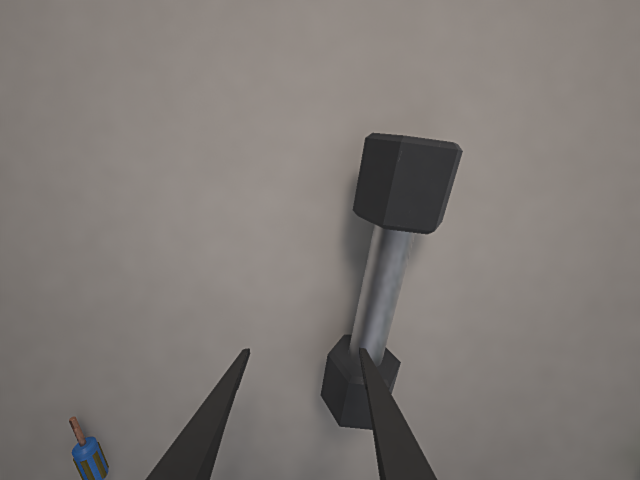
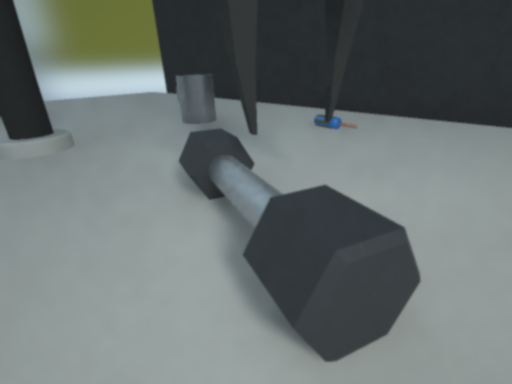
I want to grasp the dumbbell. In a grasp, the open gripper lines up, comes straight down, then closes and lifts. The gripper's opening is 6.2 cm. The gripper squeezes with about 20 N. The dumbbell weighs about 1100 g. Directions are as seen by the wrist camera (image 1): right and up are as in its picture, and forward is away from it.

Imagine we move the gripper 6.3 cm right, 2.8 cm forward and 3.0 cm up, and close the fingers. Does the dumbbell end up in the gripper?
Yes
